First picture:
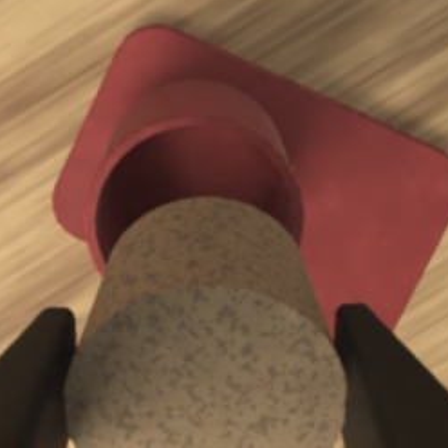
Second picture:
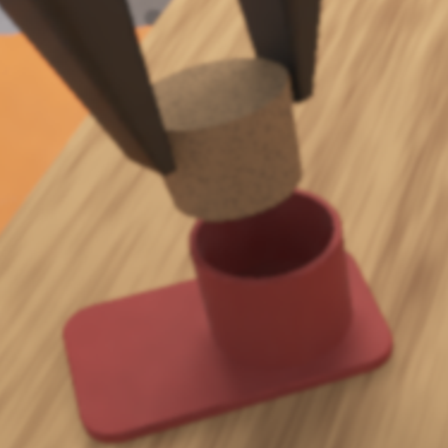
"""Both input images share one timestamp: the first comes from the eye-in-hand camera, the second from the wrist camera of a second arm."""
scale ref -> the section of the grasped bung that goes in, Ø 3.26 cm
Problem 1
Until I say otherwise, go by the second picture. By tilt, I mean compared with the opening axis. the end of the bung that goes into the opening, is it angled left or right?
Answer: right

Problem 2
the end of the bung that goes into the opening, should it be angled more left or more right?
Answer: left

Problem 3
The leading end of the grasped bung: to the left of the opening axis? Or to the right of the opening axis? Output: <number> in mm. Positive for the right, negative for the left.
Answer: -4.1

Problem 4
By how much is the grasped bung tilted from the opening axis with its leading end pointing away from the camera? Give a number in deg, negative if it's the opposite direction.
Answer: -8.7

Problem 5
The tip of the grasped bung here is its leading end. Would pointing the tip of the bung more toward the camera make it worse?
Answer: Yes

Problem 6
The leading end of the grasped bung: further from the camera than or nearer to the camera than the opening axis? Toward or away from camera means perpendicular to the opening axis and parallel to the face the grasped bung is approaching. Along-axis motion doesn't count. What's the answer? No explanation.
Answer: Further

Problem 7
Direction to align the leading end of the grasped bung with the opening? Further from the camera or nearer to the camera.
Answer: Nearer
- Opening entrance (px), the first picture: (194, 222)
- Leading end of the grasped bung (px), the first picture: (206, 285)
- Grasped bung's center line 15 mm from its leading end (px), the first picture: (206, 360)
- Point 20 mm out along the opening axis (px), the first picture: (194, 281)
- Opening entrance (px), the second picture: (265, 232)
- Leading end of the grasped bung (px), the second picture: (237, 184)
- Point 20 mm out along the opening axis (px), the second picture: (251, 160)
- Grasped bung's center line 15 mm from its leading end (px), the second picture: (219, 123)
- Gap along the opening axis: 12.0 mm
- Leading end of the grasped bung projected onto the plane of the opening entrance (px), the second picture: (246, 226)
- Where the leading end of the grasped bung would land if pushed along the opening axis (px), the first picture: (205, 250)
